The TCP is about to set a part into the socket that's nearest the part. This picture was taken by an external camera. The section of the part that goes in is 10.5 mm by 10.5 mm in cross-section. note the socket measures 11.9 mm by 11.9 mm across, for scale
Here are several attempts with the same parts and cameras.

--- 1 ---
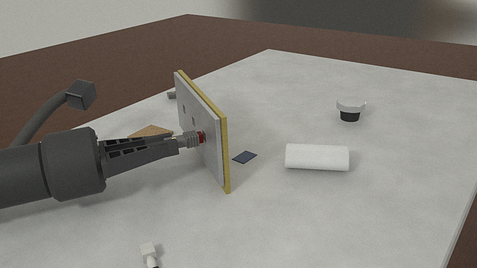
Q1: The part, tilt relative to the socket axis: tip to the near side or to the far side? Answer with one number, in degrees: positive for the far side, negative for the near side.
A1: 0
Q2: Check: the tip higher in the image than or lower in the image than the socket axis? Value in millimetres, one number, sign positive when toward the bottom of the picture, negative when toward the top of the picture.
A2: -0.2
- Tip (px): (202, 136)
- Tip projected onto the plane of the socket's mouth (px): (204, 136)

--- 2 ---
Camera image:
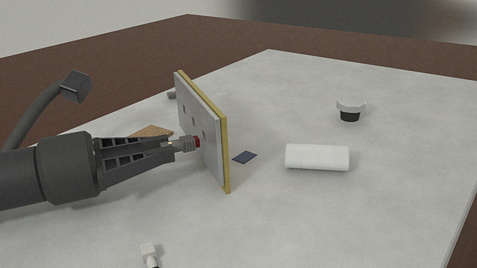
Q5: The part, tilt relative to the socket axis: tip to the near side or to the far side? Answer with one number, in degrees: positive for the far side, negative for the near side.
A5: 0
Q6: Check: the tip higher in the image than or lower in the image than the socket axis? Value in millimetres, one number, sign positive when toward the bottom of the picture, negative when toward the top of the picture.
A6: 3.8
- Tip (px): (198, 141)
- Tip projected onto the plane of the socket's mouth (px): (204, 139)

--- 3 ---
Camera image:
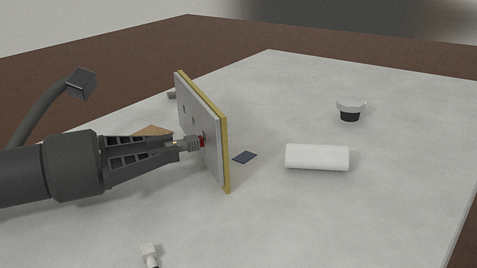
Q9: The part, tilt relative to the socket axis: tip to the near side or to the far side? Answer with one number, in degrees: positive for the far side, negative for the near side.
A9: 0
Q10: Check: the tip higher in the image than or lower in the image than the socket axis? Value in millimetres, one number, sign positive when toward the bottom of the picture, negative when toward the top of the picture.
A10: 4.4
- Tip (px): (203, 140)
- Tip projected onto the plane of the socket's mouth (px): (204, 140)

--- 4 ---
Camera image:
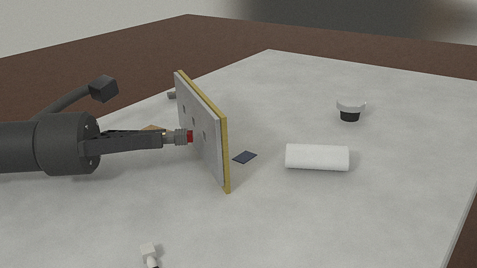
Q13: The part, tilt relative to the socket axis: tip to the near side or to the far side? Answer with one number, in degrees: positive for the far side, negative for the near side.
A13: -17
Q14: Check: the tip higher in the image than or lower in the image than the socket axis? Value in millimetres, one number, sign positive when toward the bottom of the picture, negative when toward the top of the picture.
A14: -3.0
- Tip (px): (192, 136)
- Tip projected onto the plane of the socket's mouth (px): (203, 133)

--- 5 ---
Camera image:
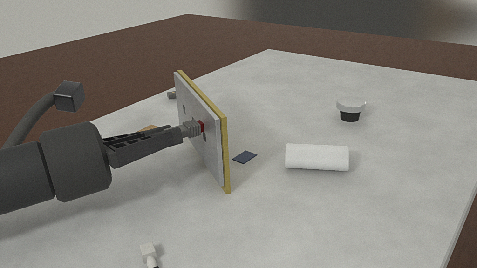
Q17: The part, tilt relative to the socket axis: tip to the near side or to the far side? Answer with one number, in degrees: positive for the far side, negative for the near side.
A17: 8
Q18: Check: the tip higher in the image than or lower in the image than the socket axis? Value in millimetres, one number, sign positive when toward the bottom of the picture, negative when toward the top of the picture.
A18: -12.6
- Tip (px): (202, 125)
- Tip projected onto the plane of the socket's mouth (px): (203, 125)

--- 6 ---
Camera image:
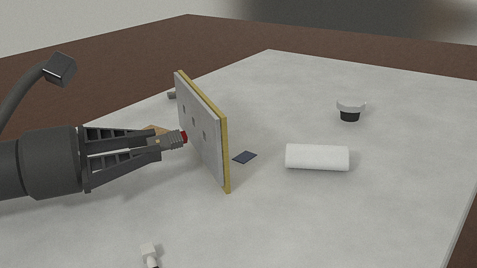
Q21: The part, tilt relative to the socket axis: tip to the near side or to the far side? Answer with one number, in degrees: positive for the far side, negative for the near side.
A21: 1
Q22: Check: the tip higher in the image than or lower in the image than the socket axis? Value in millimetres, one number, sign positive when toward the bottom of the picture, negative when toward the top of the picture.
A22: -4.1
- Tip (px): (186, 136)
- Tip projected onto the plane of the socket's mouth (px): (203, 133)
